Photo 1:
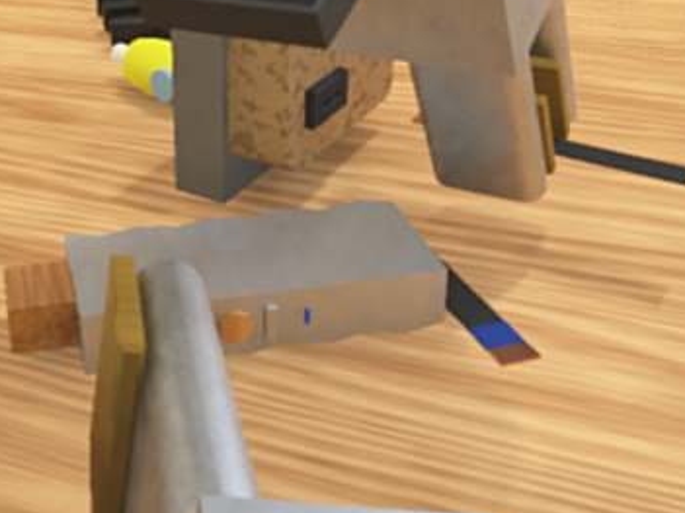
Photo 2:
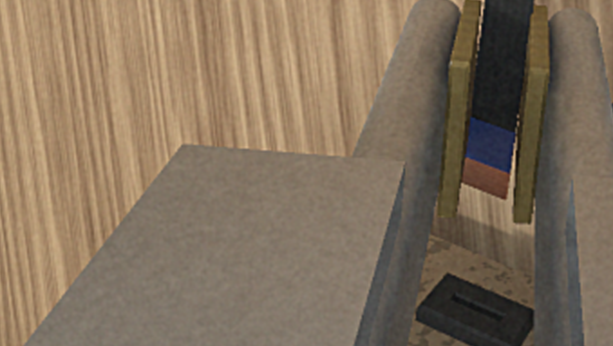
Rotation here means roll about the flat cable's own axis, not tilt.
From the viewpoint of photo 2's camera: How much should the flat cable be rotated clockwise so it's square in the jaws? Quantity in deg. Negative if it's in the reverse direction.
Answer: -25
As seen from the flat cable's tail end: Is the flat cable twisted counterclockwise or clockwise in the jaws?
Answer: Clockwise
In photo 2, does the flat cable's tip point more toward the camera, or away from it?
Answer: Away
